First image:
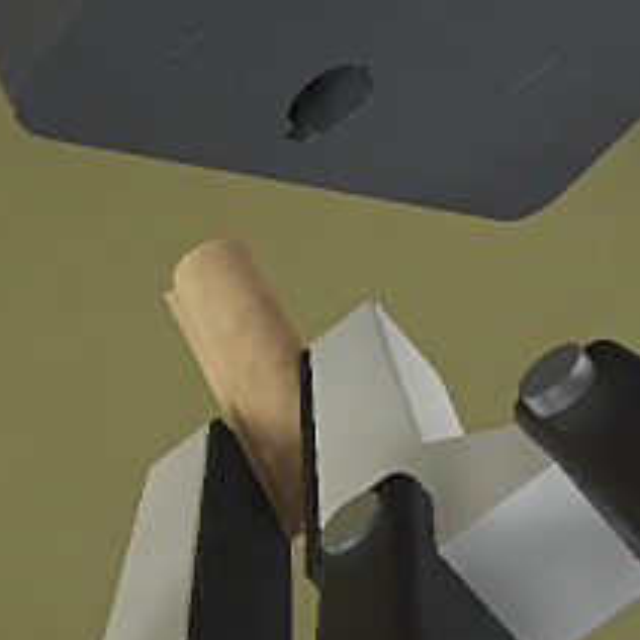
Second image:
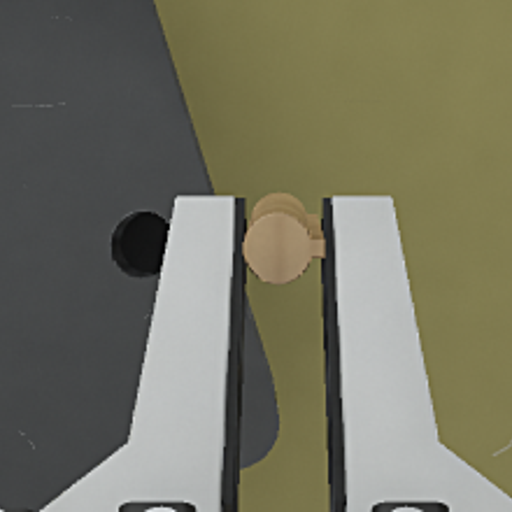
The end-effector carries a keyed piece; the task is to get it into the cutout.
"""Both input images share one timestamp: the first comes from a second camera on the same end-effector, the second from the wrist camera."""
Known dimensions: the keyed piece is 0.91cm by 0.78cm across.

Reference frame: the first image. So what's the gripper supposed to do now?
Tilt the keyed piece's tail end 6° away from the viewer, pivoting on its tip. Turn it 18° anticlockwise, as seen from its tail end. Move the keyed piece 17.8 mm to the right and 7.2 mm toward the viewer. Then push it straight in.
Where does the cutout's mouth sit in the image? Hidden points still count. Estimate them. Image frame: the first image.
[332, 100]
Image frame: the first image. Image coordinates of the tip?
[210, 264]
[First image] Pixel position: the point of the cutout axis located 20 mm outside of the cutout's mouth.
[436, 263]
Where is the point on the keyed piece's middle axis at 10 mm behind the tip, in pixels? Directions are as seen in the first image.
[252, 342]
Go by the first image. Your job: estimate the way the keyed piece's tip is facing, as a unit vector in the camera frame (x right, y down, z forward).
[-0.45, -0.70, 0.56]
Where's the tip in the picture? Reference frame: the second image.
[279, 221]
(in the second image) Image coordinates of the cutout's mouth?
[142, 244]
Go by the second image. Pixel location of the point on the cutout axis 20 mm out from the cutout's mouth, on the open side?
[128, 247]
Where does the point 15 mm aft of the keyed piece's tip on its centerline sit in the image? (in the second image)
[278, 234]
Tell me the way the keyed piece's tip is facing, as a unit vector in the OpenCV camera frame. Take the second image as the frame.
[0.00, 0.13, 0.99]
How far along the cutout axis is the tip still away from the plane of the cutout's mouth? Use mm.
4.6 mm
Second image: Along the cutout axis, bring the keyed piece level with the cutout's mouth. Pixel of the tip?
[278, 221]
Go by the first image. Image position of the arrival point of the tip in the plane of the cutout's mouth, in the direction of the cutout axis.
[191, 228]
